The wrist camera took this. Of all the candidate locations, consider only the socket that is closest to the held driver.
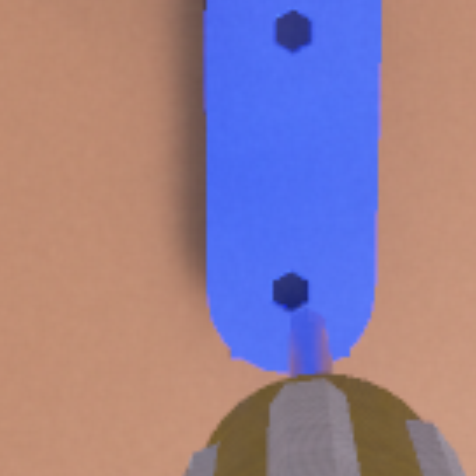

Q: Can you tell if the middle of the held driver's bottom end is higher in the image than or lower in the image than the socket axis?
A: higher
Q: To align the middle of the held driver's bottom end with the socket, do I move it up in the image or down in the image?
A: down
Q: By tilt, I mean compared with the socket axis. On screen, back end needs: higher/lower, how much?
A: Lower, 2°
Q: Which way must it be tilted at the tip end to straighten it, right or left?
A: left
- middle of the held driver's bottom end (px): (306, 326)
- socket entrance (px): (290, 291)
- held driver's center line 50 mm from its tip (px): (315, 427)
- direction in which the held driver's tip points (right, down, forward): [0.00, -0.20, 0.98]
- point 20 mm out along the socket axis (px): (301, 321)
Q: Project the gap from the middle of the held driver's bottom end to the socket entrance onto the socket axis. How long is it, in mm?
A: Can't tell exactly when looking along the axis: roughly 14 to 37 mm. A look from the side would help.
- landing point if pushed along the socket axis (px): (290, 282)
